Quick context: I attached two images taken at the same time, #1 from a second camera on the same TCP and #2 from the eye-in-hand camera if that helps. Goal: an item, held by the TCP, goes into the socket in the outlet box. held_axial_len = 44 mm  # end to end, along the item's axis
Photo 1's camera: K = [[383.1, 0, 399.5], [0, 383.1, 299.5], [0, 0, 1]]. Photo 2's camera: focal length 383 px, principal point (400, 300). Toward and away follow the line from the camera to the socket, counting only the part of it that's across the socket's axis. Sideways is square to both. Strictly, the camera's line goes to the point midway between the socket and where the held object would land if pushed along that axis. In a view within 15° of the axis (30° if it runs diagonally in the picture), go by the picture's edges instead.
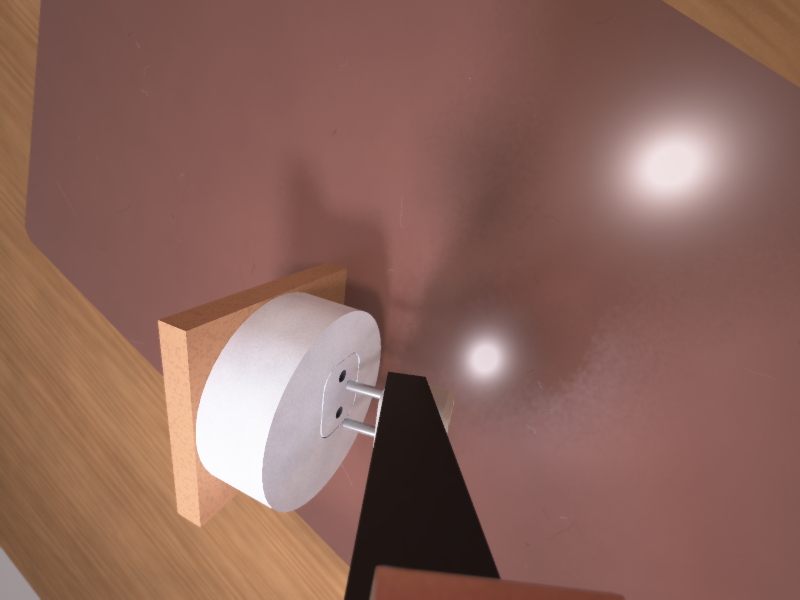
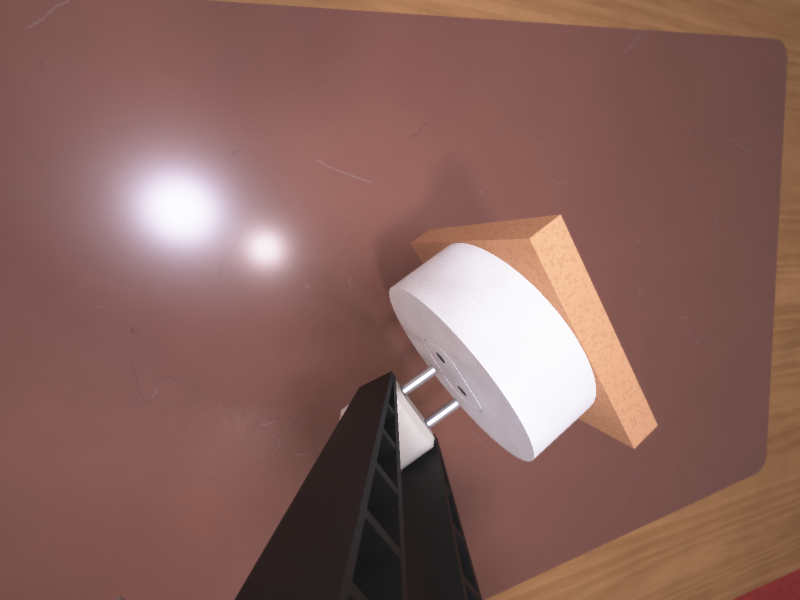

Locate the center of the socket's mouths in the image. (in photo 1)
(340, 394)
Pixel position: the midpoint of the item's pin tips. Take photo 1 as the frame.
(345, 404)
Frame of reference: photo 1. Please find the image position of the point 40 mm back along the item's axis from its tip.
(438, 430)
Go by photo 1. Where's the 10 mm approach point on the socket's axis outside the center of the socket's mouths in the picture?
(360, 402)
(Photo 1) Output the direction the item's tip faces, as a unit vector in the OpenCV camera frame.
[-0.96, -0.21, 0.21]
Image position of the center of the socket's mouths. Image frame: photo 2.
(451, 374)
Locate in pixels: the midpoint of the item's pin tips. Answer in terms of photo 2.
(446, 385)
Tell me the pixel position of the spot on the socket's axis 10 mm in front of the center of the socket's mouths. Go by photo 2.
(433, 389)
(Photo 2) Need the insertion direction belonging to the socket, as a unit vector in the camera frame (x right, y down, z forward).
[0.79, -0.58, 0.20]
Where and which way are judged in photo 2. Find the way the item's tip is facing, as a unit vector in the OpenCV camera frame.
[0.82, -0.57, 0.05]
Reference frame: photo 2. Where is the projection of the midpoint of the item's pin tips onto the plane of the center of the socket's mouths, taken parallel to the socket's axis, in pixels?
(456, 377)
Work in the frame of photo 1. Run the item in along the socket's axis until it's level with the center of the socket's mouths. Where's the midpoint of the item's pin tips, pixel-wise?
(335, 399)
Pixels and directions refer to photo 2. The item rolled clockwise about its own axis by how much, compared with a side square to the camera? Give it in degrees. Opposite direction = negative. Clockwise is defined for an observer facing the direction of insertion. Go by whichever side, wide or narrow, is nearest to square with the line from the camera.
+32
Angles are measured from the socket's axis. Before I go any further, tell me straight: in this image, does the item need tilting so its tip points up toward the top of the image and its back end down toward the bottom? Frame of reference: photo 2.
Yes
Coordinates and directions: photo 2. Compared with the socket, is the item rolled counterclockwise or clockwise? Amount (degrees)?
Clockwise, 1°
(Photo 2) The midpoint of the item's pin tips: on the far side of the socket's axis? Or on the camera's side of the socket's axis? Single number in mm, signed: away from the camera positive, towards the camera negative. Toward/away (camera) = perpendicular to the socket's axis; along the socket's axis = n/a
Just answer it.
-3.7
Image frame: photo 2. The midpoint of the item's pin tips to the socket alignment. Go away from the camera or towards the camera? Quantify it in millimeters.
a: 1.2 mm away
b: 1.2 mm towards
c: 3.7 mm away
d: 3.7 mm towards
c
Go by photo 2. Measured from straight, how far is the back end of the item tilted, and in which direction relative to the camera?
8°, away from the camera
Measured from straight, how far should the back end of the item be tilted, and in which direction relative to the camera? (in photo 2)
8°, toward the camera
